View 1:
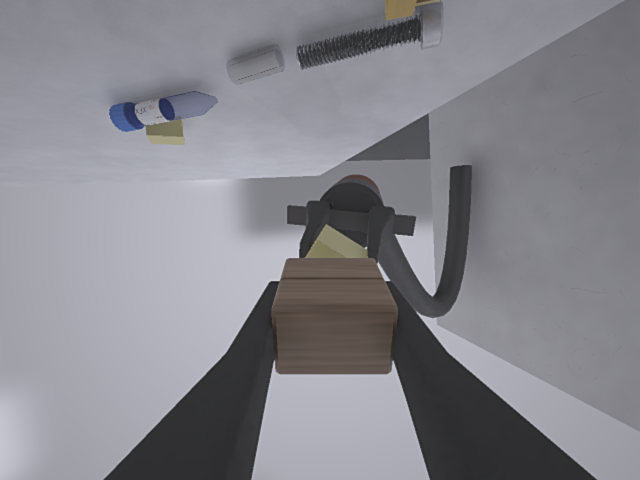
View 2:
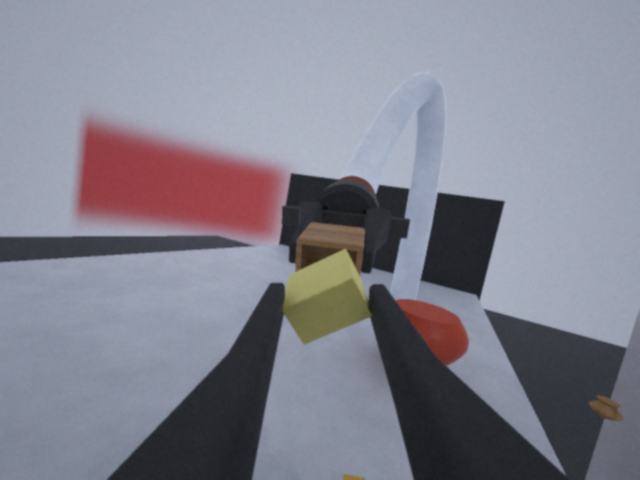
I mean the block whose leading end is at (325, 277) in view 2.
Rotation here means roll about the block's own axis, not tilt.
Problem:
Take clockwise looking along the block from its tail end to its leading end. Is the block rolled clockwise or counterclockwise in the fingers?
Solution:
Counterclockwise
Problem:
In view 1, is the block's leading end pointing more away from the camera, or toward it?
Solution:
Toward
